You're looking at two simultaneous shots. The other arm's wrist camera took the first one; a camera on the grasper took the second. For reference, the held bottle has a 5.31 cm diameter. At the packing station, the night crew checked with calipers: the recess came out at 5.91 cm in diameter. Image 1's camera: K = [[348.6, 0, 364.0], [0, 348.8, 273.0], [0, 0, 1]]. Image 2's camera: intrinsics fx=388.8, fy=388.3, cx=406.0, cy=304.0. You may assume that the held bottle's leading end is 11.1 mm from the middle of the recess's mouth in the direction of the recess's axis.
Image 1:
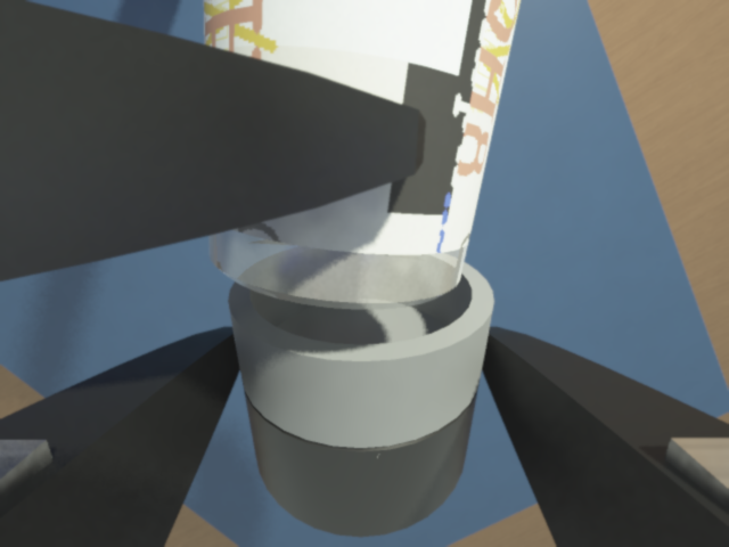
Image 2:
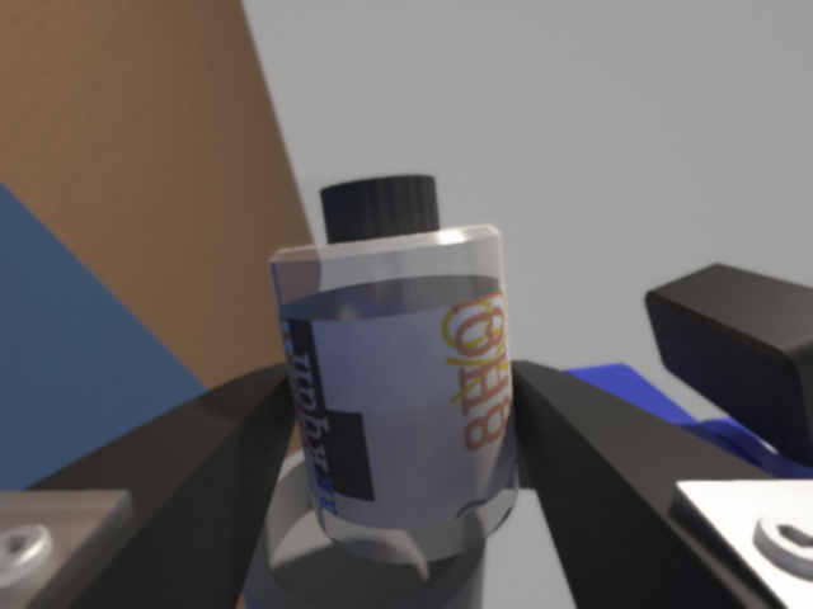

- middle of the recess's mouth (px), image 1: [361, 280]
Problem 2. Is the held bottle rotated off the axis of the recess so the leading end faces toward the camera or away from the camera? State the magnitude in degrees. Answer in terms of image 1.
toward, 6 degrees
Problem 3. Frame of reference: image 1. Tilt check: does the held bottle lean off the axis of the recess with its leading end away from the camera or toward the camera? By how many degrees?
toward, 6 degrees
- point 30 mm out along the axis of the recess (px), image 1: [361, 167]
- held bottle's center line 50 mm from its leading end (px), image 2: [392, 303]
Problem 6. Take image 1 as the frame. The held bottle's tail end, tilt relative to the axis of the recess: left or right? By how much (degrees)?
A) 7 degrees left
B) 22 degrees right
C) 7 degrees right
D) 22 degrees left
C
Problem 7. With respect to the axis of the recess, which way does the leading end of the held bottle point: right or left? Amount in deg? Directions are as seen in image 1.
left, 7 degrees
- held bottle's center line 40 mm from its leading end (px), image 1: [358, 62]
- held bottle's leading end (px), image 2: [416, 485]
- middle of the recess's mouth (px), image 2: [365, 504]
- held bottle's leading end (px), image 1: [338, 263]
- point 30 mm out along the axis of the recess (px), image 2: [361, 413]
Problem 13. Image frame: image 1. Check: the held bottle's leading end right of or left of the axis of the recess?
left
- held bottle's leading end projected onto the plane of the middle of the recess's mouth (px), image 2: [416, 518]
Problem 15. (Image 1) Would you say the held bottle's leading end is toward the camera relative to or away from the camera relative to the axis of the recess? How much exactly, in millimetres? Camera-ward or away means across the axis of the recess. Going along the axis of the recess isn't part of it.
toward, 14.2 mm
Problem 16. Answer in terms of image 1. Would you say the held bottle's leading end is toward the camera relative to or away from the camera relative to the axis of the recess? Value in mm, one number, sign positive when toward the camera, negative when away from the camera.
14.2
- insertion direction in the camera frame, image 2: [0.01, 0.95, 0.30]
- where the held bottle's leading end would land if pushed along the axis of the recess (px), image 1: [339, 306]
